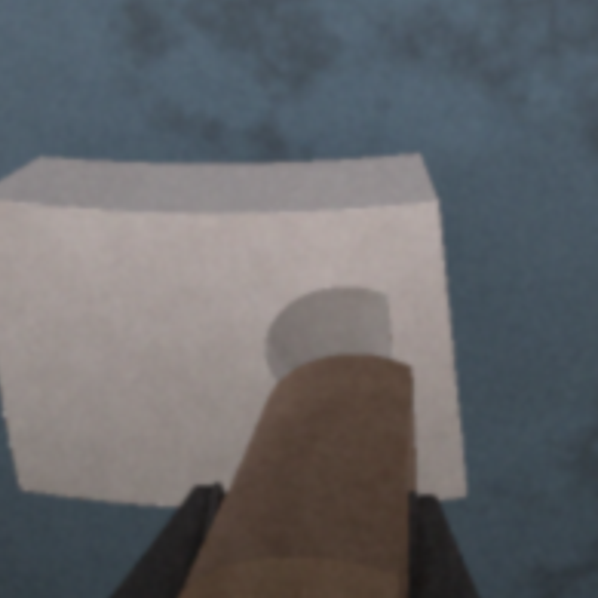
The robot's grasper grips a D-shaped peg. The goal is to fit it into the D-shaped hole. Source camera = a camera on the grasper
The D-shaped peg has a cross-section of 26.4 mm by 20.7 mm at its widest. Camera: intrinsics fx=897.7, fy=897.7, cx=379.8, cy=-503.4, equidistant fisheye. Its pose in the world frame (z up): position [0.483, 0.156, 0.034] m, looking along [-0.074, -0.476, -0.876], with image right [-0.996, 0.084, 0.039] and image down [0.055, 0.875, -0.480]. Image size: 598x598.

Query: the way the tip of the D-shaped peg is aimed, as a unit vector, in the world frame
[-0.10, 0.00, -1.00]
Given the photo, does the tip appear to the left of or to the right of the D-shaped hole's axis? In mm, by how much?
2 mm right
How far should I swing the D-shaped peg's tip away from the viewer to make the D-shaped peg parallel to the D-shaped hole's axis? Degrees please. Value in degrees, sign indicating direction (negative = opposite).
0.4
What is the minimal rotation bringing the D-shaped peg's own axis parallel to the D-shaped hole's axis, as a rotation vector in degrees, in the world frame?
[0, -6, 0]
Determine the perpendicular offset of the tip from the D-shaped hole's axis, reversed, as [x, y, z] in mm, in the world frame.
[1.6, -0.2, 0.0]
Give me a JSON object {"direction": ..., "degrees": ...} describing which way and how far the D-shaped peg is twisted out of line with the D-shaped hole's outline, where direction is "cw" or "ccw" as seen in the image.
{"direction": "cw", "degrees": 2.7}
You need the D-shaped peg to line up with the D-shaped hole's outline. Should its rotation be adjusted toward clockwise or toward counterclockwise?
It should be adjusted toward counterclockwise.
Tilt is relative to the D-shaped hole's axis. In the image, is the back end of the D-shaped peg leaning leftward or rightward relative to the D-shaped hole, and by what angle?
Leftward, 5.5°
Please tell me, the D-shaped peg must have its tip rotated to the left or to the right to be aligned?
To the left.
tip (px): [359, 426]
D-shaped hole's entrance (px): [346, 351]
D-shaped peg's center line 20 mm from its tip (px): [346, 497]
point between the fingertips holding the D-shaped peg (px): [320, 508]
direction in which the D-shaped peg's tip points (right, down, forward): [0.06, 0.47, 0.88]
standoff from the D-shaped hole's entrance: 28 mm
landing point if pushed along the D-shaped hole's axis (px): [356, 351]
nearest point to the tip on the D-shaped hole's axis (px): [347, 426]
